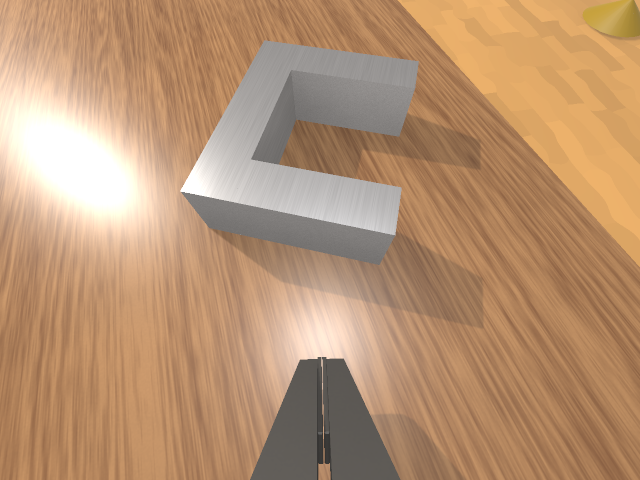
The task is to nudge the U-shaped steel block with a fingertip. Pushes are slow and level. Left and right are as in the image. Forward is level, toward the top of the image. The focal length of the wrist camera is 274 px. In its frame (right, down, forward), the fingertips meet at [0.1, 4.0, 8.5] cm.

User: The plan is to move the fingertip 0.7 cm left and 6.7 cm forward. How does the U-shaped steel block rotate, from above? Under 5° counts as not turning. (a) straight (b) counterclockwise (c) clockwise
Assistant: a
